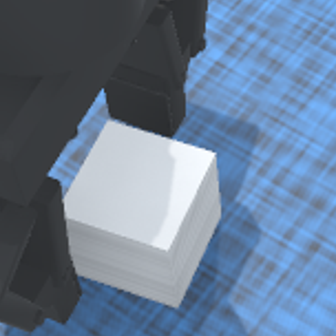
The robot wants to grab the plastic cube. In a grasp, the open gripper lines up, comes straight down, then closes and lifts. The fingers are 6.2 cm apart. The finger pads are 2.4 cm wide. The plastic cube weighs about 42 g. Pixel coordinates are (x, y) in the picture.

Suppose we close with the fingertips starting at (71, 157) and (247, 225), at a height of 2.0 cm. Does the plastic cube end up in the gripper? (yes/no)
yes
